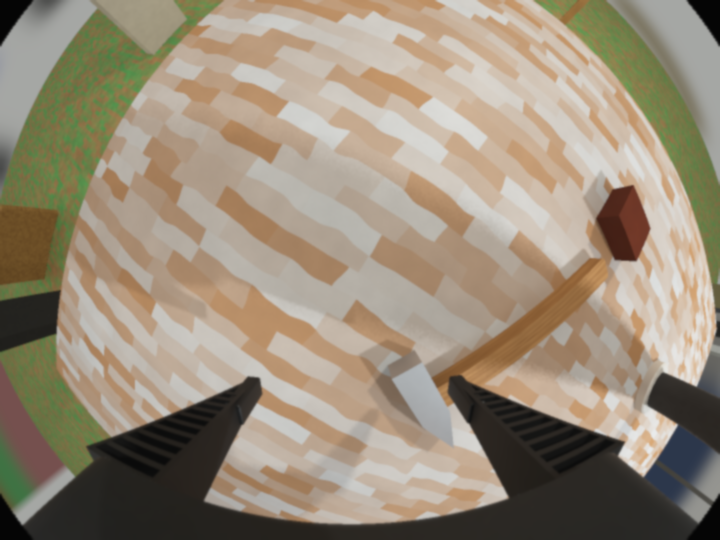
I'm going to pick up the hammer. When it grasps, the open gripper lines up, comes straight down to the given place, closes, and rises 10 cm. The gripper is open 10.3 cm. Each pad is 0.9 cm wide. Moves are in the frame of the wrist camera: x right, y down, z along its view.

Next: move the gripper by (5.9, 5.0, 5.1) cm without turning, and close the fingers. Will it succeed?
Yes.

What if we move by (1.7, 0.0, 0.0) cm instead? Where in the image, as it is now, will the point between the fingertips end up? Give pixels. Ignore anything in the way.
(386, 390)

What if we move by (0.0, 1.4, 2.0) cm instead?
(355, 396)

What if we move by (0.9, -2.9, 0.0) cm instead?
(372, 339)

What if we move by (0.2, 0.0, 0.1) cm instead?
(358, 389)

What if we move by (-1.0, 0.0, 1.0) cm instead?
(338, 382)

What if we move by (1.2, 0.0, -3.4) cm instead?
(382, 424)

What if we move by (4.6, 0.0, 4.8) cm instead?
(420, 359)
